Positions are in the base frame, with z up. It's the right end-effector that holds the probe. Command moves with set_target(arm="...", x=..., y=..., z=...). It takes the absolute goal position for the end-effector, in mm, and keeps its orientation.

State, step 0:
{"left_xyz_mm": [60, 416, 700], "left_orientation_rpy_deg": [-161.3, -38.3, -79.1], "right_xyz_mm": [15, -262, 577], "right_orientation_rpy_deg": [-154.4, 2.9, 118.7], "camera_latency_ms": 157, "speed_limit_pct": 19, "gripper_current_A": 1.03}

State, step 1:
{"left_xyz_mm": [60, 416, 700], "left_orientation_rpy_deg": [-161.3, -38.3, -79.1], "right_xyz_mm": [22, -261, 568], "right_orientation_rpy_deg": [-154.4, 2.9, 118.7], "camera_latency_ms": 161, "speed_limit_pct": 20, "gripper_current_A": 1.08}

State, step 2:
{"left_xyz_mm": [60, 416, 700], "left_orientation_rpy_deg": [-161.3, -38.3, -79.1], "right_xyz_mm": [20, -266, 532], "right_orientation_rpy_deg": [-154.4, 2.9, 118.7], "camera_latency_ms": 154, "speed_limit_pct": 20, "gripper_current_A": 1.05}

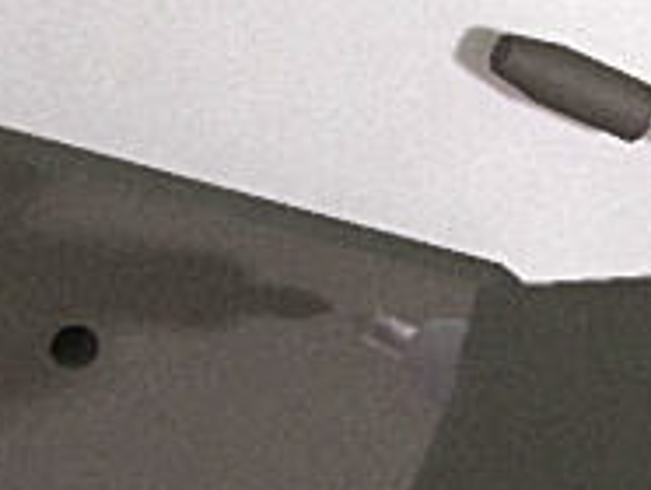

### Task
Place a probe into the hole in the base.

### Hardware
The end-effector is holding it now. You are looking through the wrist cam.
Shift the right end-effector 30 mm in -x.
set_target(arm="right", x=-10, y=-266, z=532)
